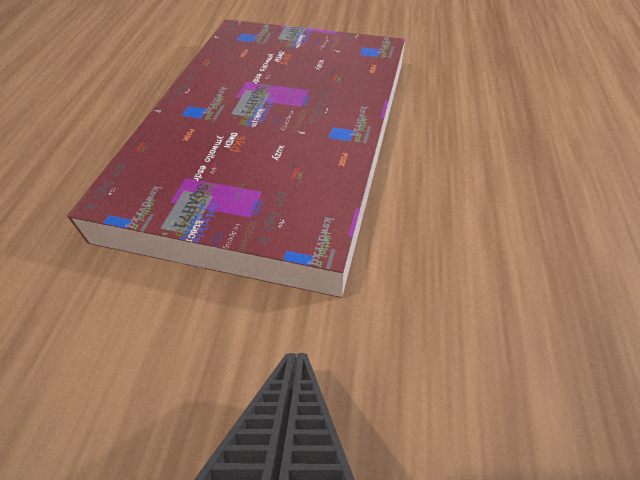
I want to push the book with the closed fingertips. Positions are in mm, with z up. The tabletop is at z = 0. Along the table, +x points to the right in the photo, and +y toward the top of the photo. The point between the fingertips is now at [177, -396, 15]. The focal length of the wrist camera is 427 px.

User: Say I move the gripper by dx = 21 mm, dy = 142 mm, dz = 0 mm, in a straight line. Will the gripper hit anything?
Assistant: Yes.

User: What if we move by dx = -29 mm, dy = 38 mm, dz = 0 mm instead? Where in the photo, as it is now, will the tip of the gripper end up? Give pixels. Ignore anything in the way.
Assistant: [226, 280]

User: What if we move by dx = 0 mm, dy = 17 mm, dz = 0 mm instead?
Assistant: [298, 327]

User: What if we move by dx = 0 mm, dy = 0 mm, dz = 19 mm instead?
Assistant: [293, 352]

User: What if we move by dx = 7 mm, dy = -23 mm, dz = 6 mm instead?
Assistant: [316, 442]
